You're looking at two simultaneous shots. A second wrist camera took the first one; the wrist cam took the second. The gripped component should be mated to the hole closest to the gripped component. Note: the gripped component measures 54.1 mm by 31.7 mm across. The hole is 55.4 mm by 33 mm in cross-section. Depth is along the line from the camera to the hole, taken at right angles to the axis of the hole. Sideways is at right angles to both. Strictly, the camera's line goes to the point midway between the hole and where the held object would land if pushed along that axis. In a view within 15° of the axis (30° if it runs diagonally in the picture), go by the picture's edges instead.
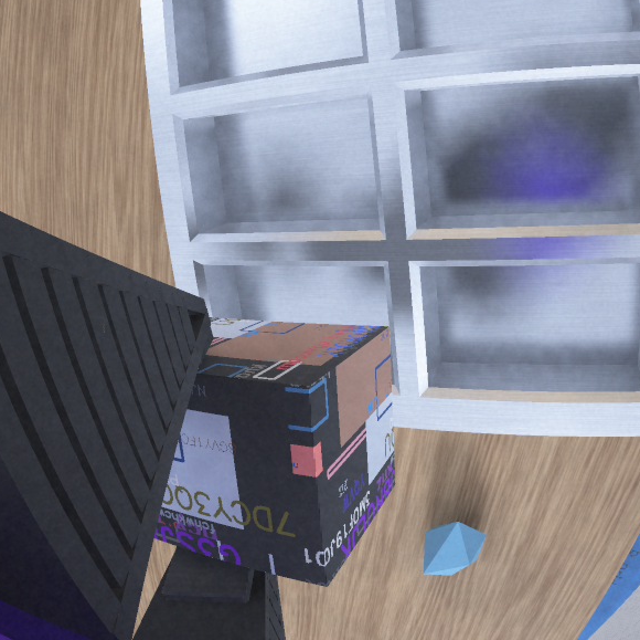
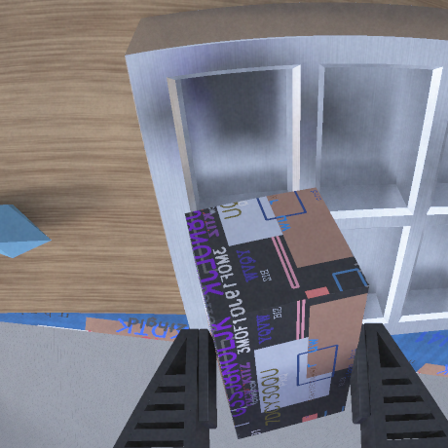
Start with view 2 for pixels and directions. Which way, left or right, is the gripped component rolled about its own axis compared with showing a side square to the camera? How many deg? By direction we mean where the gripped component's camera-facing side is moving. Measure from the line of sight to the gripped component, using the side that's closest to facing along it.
right, 10°
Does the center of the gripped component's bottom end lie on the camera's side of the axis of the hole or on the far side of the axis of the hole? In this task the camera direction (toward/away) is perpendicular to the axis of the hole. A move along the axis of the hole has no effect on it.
far side
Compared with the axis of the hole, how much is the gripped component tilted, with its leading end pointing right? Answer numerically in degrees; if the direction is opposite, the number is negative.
-9
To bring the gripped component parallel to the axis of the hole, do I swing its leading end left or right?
right
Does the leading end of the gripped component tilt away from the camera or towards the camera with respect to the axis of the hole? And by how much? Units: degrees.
towards, 1°
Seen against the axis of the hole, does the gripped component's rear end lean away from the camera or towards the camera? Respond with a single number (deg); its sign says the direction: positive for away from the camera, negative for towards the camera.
1
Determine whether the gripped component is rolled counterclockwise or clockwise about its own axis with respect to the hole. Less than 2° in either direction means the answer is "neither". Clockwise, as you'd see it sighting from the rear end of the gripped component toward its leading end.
neither
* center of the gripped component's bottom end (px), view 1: [263, 396]
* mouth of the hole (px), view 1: [290, 326]
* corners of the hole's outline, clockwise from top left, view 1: [199, 266], [381, 268], [392, 388], [218, 370]
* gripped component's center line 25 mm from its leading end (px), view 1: [190, 443]
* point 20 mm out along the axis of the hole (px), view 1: [252, 356]
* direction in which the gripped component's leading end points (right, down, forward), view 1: [0.33, -0.05, 0.94]
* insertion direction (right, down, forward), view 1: [0.34, -0.21, 0.92]
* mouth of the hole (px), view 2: [240, 155]
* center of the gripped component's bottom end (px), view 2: [257, 276]
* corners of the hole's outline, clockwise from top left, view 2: [174, 82], [293, 71], [293, 217], [199, 227]
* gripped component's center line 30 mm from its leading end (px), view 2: [288, 364]
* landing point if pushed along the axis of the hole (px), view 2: [247, 192]
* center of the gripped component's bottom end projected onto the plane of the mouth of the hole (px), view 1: [338, 325]
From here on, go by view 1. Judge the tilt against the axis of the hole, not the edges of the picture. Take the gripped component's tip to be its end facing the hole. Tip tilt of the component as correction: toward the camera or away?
As correction, the tip should be tilted 7° toward the camera.
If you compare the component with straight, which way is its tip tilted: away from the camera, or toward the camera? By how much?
Away from the camera, 7 degrees
